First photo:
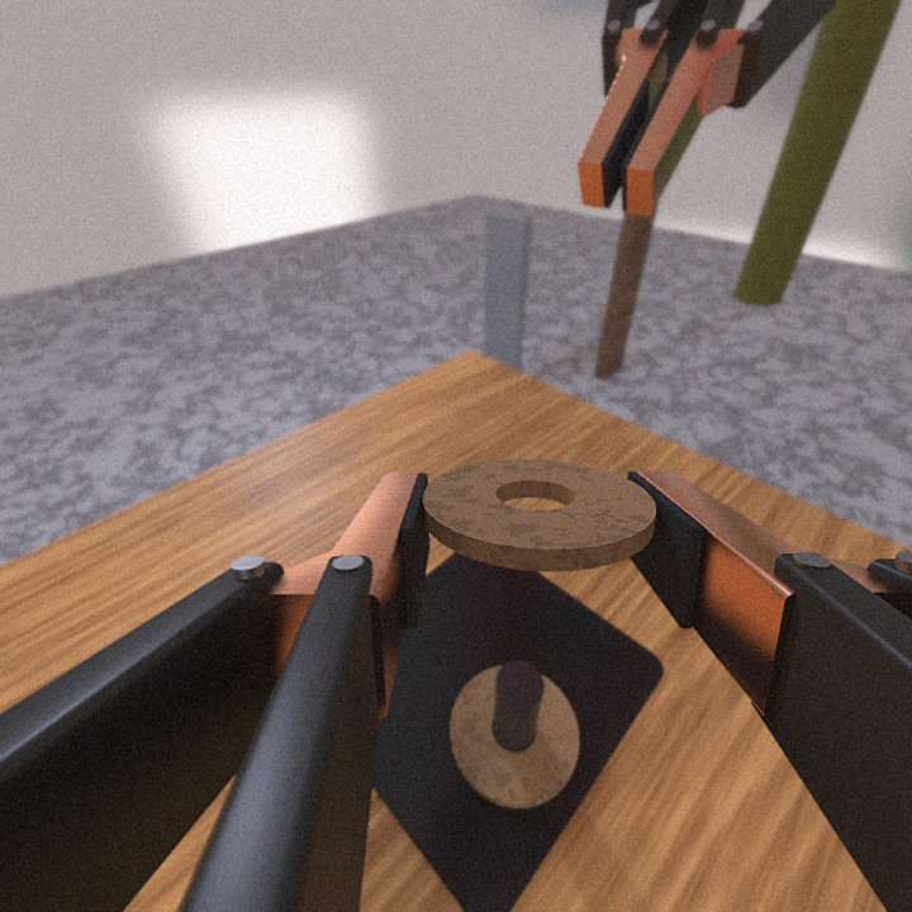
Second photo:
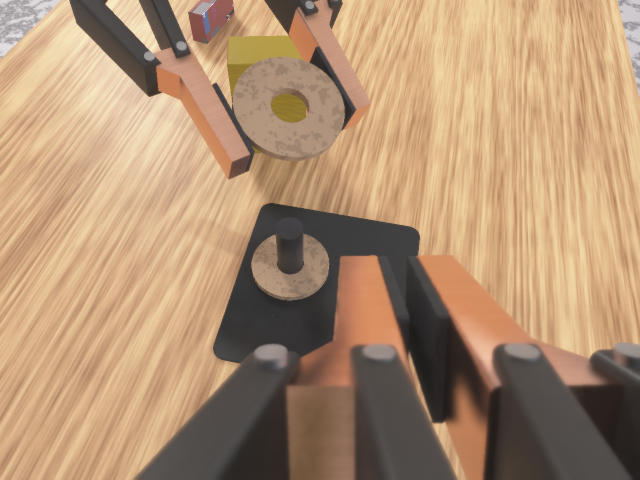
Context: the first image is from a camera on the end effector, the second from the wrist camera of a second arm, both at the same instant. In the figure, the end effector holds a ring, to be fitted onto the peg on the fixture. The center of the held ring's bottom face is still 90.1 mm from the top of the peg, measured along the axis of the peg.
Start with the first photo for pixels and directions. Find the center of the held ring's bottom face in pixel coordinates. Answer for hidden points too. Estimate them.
x=534, y=512
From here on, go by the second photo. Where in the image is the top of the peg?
x=289, y=228
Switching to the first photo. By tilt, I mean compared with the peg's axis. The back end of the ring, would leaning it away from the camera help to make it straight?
No
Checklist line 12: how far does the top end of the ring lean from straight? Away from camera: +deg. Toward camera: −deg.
21°
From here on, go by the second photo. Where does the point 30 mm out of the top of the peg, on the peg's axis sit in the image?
x=288, y=196
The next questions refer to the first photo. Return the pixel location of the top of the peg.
x=520, y=683
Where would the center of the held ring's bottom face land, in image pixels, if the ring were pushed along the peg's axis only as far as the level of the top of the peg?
x=513, y=686
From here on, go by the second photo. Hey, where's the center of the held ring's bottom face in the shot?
x=288, y=110
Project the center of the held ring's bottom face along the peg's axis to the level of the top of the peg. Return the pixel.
x=291, y=225
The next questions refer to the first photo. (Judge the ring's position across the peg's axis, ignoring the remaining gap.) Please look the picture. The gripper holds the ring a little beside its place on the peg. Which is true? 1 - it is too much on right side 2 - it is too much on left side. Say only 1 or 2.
2
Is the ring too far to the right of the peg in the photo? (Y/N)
N
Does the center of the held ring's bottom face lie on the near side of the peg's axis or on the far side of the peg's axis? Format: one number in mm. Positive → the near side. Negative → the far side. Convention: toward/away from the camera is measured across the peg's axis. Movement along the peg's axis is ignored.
1.8
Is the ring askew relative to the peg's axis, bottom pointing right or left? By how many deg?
Right, 4 degrees
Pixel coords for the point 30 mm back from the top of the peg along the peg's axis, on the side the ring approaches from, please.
x=526, y=639
